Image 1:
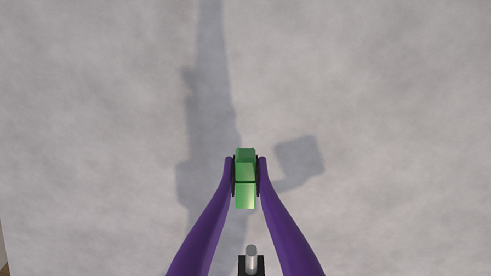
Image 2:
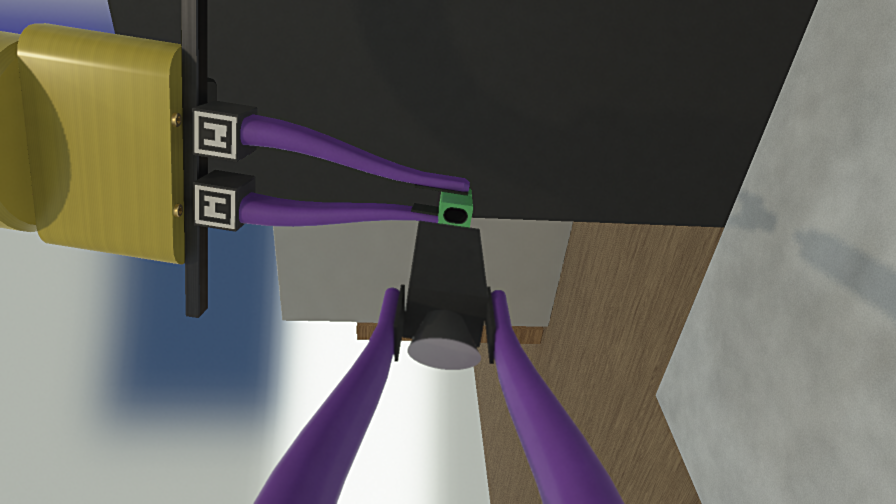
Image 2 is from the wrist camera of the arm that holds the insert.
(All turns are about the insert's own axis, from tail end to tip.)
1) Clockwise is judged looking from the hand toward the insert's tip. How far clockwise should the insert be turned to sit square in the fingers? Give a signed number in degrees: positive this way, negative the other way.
-7
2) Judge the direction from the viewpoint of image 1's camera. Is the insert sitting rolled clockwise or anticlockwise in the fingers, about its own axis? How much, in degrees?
anticlockwise, 7°
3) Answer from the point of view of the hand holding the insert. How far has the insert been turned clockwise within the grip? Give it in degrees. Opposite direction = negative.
7
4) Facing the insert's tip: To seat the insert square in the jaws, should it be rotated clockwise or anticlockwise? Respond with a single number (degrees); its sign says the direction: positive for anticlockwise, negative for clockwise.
-7
